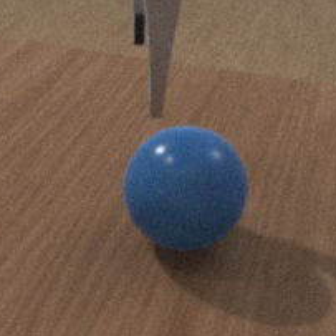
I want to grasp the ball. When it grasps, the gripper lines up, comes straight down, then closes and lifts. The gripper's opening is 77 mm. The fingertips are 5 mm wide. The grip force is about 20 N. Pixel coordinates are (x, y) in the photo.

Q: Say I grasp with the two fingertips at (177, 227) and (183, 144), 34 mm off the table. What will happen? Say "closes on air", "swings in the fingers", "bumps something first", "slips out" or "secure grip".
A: secure grip
